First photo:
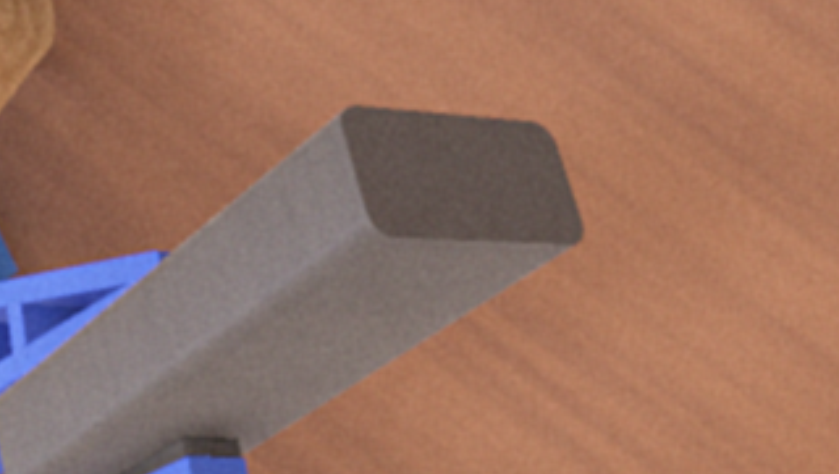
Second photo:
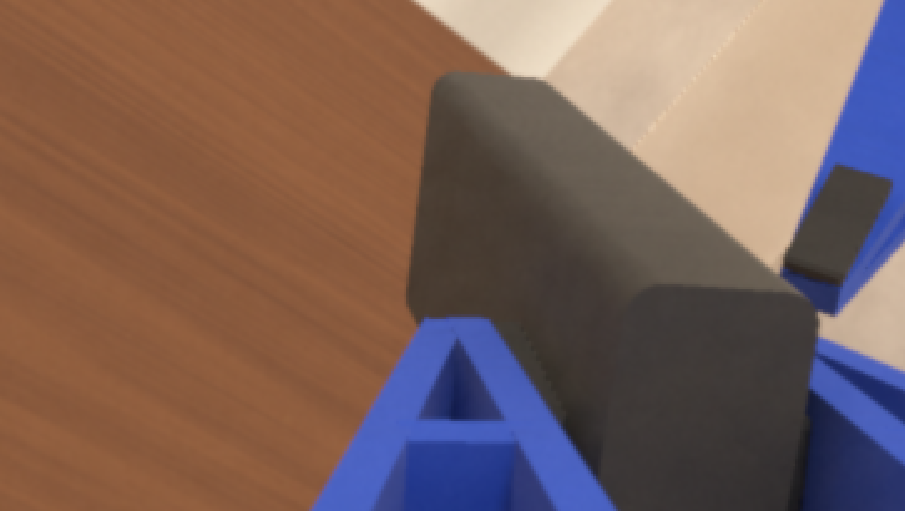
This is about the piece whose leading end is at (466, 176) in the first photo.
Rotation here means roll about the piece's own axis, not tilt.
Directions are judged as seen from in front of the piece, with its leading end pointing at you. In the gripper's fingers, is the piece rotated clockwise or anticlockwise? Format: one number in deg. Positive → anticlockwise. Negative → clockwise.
4
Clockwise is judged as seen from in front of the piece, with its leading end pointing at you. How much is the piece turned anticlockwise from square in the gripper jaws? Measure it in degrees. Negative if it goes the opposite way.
4
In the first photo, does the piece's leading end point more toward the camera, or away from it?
Toward
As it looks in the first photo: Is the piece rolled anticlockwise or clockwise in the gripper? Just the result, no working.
Anticlockwise
